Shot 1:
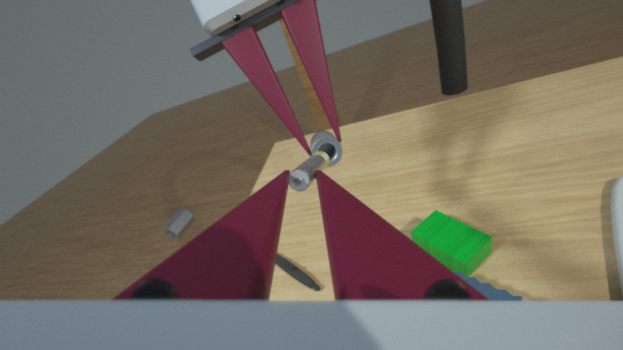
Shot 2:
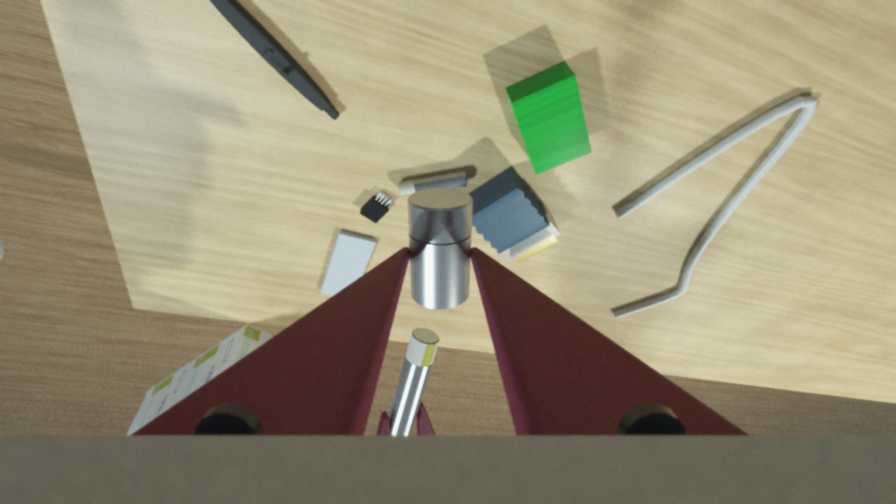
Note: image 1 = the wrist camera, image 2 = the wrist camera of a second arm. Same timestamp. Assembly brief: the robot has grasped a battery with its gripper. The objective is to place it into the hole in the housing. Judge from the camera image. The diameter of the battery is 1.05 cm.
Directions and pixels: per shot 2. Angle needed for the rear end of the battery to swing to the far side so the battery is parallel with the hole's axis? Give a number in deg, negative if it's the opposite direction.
7
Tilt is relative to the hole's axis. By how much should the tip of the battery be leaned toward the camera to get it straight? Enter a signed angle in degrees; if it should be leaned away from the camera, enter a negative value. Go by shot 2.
7°
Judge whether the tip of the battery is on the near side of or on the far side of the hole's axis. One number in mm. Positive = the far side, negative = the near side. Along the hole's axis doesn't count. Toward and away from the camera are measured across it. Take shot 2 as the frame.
-0.9
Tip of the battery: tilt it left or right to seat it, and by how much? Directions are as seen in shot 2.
Left by 15°
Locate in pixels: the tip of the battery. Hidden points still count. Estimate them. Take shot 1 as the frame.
[320, 159]
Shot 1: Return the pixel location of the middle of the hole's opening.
[327, 152]
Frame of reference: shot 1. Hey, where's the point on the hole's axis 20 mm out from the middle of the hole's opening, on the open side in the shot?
[329, 158]
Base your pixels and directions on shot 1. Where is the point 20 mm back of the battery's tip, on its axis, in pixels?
[312, 167]
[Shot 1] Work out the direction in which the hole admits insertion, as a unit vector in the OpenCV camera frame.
[-0.01, -0.26, 0.96]
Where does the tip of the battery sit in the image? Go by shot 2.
[426, 335]
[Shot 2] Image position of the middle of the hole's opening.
[440, 293]
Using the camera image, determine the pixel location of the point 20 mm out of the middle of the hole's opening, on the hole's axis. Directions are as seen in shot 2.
[440, 338]
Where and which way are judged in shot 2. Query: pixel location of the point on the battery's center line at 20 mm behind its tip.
[413, 379]
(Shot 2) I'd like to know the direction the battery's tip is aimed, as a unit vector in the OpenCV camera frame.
[0.26, -0.91, -0.33]
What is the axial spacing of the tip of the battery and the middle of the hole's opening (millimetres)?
17.4
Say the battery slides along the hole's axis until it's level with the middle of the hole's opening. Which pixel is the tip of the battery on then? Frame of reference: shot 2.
[425, 294]
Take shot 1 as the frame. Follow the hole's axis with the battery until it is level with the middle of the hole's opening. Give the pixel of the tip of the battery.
[319, 154]
